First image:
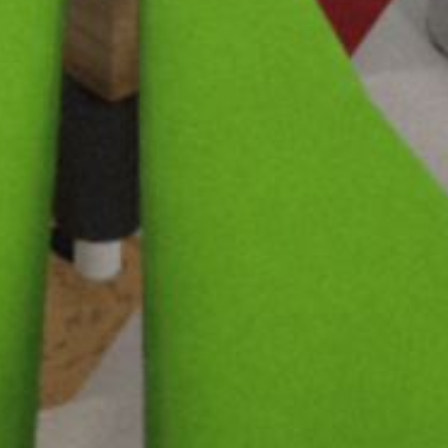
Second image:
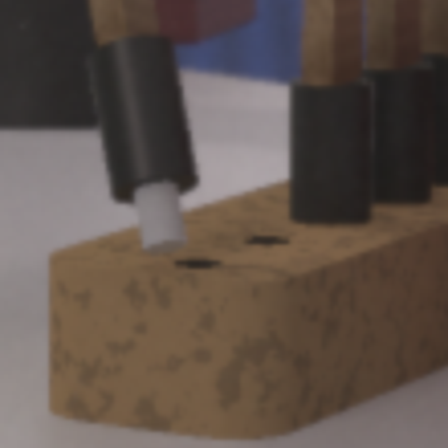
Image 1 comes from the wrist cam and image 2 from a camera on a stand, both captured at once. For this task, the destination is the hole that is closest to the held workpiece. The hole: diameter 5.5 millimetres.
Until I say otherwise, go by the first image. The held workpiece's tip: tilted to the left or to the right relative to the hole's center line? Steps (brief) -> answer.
Tip at (97, 265)
30 mm back along its center line: (104, 12)
If it were straight, that would be at (246, 47)
The difference has a component of 136.0 px to the left
At about 10.11 px/mm, that's 136.0 / 10.11 = 13.5 mm
Its tail end leans asin(13.5 / 30) = 27° that way, so its tip points to the right
Answer: Right
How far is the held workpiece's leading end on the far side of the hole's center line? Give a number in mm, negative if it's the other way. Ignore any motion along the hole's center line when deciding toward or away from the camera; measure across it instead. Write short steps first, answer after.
The first image: tip at (97, 265), hole at (66, 245)
The second image: tip at (165, 246), hole at (198, 263)
Let g be the gap along the axis, d the offset away from the first image's camera, and s the offset to the right in the first image
s ≈ 4.0 mm
In the first image it looks 0.2 mm out along the axis: 0.85 g + 0.53 d - 0.01 s = 0.2
In the second image it looks -3.5 mm across the axis (right is positive): 1.0 d + 0.04 s = -3.5
Solving: g = 2.6 mm, d = -3.7 mm
Answer: -3.7
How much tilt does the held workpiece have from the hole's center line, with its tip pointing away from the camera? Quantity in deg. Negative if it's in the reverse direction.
+10
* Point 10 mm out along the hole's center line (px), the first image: (112, 176)
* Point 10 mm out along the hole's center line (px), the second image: (198, 171)
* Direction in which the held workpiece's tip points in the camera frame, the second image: [0.17, 0.89, -0.43]
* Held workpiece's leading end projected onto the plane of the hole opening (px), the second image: (165, 270)
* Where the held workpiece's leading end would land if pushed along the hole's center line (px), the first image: (85, 283)
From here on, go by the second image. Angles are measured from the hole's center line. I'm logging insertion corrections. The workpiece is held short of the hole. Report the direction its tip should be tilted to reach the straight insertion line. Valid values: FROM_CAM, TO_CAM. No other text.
FROM_CAM
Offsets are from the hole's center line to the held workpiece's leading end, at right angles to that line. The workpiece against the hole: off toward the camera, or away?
toward the camera
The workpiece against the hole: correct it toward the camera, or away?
away
